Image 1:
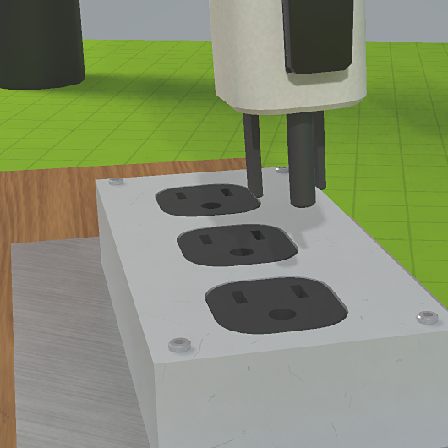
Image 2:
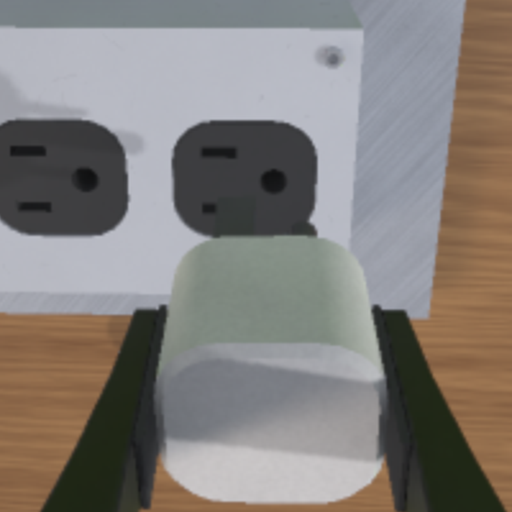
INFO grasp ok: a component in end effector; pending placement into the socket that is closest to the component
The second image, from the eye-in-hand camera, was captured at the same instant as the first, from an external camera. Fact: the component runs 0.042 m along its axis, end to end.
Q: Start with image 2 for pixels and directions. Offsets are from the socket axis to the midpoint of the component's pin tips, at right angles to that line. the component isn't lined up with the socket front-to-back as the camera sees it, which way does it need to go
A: back, away from the camera
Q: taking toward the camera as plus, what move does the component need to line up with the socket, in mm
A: -2.9 mm
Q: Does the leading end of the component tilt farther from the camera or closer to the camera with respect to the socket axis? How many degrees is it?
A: closer, 2°
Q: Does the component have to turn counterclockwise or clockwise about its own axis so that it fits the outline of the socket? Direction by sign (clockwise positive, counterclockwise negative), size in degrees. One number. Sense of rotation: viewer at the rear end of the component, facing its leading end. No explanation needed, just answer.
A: 2
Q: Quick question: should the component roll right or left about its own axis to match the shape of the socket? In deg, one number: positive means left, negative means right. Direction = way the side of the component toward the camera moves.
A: -2
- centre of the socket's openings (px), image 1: [275, 303]
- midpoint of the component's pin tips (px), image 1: [294, 196]
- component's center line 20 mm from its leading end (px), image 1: [289, 92]
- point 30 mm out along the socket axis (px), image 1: [273, 158]
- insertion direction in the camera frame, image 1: [0.00, 0.93, 0.37]
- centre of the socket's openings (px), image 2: [244, 181]
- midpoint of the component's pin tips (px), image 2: [267, 231]
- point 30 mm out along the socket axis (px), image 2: [243, 269]
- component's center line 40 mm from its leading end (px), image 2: [270, 423]
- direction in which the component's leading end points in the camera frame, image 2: [0.04, -0.39, 0.92]
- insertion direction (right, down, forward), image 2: [0.03, -0.36, 0.93]
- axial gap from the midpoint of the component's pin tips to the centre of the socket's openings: 23.2 mm
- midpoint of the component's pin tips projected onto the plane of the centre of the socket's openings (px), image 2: [265, 168]
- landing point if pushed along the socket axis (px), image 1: [294, 309]
